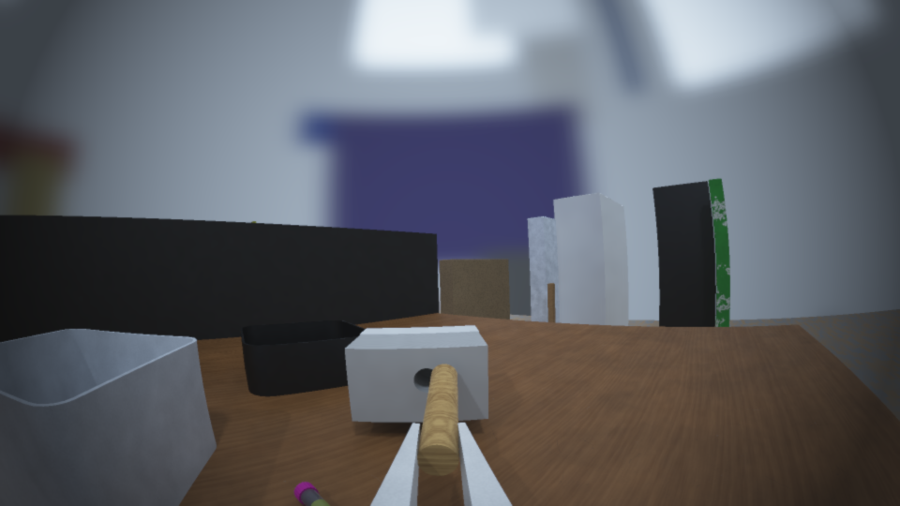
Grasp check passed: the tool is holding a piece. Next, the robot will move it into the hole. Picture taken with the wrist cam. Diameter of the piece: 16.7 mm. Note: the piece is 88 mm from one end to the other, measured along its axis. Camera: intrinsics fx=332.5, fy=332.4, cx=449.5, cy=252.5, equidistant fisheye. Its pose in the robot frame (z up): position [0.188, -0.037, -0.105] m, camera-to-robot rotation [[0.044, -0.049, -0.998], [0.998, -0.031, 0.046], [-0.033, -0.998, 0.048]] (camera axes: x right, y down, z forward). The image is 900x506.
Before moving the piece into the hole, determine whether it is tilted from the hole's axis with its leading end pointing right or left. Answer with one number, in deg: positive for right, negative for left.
3
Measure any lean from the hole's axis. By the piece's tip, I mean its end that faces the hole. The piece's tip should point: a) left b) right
a
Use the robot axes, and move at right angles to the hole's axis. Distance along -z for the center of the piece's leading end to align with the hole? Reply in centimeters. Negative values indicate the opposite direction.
0.5
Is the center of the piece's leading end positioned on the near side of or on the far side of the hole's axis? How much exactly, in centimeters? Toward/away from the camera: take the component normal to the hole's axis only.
near side, 0.5 cm
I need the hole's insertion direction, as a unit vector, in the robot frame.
[-1.00, 0.00, 0.00]
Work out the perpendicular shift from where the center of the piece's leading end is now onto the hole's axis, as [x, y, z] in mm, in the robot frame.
[0.0, -11.6, -4.6]
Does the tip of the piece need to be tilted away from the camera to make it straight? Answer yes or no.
yes
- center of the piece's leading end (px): (444, 375)
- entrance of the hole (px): (426, 380)
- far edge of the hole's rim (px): (426, 392)
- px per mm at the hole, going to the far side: 1.4
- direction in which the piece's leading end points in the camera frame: [0.01, -0.04, 1.00]
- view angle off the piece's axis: 24°
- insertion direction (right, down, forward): [-0.04, 0.05, 1.00]
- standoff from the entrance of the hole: 0.5 cm
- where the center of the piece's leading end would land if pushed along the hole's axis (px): (444, 373)
